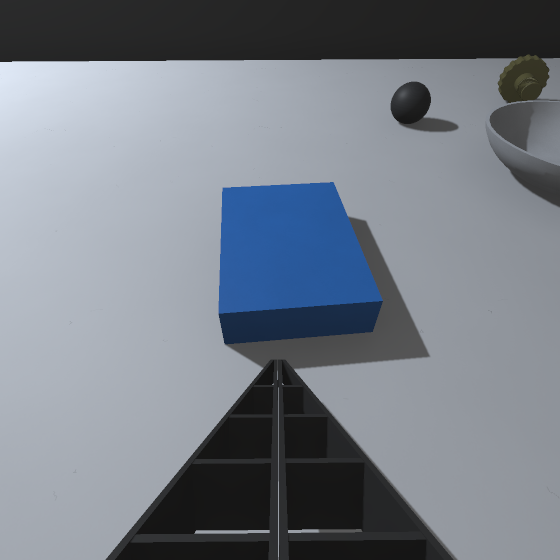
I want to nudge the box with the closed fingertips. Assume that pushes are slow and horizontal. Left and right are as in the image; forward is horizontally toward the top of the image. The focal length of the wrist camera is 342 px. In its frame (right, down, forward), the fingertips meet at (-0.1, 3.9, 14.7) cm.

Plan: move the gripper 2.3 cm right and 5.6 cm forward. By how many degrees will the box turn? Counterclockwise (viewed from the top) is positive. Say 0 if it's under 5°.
14

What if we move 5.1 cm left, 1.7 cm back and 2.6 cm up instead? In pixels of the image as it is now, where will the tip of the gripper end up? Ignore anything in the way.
(128, 374)
